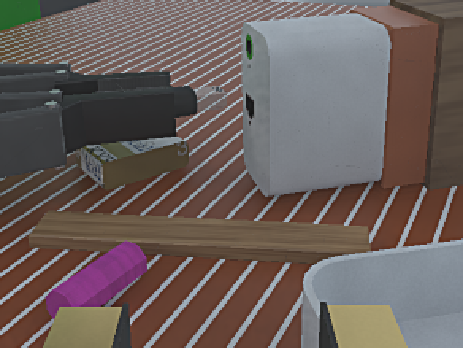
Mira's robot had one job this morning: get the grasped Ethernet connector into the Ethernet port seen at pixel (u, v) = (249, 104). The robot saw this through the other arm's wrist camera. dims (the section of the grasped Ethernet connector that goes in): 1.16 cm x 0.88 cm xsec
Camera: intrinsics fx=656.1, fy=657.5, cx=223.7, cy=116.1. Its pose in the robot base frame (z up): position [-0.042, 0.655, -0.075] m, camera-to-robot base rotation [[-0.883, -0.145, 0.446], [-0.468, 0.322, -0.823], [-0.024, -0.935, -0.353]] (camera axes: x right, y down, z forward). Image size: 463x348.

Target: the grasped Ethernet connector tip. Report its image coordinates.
[222, 95]

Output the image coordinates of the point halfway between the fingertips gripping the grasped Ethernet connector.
[172, 102]

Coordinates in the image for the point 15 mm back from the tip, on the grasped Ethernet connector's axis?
[192, 100]

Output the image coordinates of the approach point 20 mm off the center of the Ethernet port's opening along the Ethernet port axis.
[206, 109]

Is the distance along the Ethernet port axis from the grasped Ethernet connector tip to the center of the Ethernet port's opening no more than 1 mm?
no

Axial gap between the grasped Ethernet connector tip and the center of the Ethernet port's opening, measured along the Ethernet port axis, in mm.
8.9 mm

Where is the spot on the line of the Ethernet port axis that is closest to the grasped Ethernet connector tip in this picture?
[230, 107]

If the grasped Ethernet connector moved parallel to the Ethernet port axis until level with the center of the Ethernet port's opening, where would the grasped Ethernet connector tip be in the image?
[240, 93]

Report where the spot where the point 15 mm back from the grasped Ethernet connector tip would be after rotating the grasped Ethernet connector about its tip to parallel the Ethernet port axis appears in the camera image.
[191, 98]

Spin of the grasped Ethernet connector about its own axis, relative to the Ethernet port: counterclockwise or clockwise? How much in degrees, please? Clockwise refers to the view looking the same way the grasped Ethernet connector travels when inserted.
Can't tell exactly from this view: probably between 8 deg clockwise and 22 deg counterclockwise. A closer look or another angle would help.

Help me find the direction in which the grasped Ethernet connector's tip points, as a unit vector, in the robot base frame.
[-0.64, -0.77, -0.01]

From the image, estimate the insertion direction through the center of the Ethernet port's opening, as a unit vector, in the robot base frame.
[-0.74, -0.67, 0.00]

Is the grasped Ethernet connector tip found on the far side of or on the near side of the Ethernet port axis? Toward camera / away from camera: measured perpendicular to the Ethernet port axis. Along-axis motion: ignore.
far side

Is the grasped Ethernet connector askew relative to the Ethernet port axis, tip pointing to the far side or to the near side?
far side

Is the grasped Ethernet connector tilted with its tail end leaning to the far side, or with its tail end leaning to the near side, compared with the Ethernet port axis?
near side
